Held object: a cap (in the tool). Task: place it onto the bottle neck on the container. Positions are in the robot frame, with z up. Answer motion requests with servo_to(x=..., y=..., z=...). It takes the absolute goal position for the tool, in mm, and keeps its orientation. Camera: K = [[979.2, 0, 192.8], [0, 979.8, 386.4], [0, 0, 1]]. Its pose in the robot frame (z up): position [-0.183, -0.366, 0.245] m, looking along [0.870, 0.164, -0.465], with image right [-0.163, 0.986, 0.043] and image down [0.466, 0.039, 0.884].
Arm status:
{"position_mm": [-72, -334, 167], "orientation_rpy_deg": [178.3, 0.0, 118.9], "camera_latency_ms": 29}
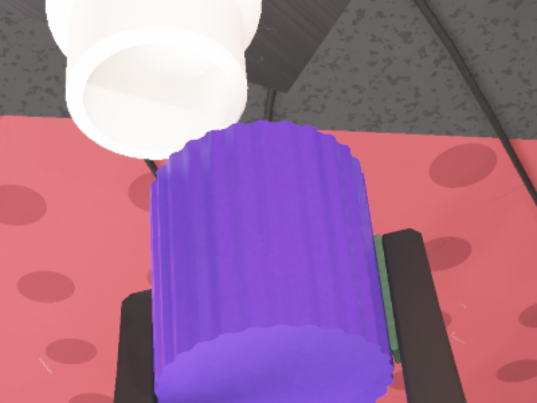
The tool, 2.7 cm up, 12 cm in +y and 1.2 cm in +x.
servo_to(x=-60, y=-214, z=194)

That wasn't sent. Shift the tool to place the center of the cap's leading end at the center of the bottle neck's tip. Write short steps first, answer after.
Now at [-72, -334, 167]
Move by [-7, -15, -10]
x: -72 - 7 = -79
y: -334 - 15 = -349
z: 167 - 10 = 157
Final answer: servo_to(x=-79, y=-349, z=157)

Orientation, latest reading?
[178.3, 0.0, 118.9]
